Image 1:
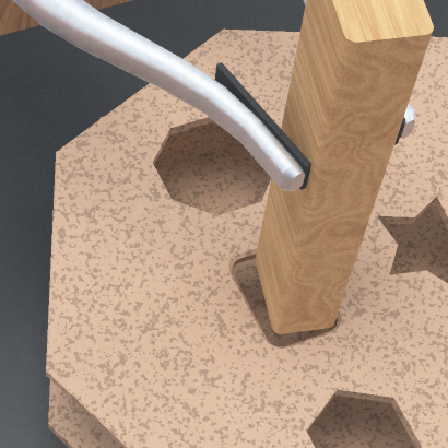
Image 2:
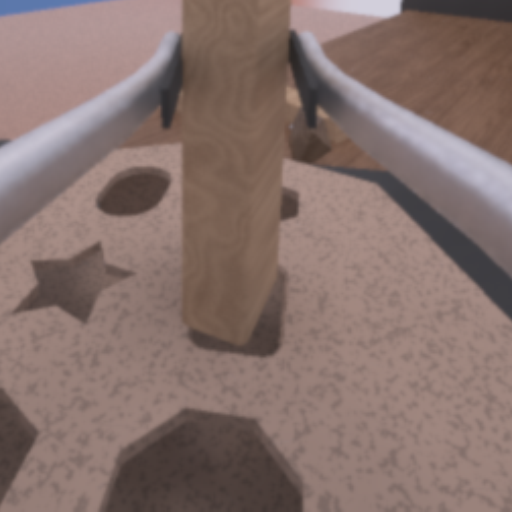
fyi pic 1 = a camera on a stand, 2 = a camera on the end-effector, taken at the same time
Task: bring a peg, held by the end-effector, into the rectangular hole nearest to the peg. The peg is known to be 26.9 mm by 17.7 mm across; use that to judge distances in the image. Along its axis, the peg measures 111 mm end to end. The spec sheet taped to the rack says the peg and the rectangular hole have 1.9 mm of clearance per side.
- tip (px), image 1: (294, 290)
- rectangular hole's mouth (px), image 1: (284, 292)
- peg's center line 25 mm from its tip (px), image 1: (307, 239)
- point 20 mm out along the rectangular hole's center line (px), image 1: (296, 253)
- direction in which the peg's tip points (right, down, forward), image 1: [-0.02, 0.50, 0.87]
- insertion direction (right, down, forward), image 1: [-0.05, 0.48, 0.87]
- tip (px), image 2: (232, 295)
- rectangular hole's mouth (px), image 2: (241, 300)
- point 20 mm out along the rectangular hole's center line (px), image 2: (242, 233)
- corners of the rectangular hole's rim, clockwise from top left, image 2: (213, 257), (286, 266), (278, 356), (187, 343)
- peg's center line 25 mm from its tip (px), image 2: (234, 213)
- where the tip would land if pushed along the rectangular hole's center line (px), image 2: (232, 297)
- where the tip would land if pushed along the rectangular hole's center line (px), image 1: (293, 291)
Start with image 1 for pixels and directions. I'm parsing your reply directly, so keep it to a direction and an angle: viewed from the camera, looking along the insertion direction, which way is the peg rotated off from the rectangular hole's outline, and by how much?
clockwise 13°
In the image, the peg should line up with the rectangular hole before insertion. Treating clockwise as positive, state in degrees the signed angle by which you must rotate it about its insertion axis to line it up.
-13°
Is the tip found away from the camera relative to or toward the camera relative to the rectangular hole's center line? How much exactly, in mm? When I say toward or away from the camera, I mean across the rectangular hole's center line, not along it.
1.3 mm away
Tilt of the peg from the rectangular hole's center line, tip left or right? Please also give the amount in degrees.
2 degrees right
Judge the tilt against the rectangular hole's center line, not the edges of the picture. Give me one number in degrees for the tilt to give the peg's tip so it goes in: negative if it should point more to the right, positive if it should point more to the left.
+2°
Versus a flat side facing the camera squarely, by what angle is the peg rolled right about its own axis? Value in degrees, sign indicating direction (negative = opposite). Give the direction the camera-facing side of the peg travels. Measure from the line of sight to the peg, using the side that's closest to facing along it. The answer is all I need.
25
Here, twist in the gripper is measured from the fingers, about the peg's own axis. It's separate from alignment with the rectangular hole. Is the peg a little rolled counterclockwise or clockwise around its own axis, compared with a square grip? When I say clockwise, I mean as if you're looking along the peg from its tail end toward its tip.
clockwise
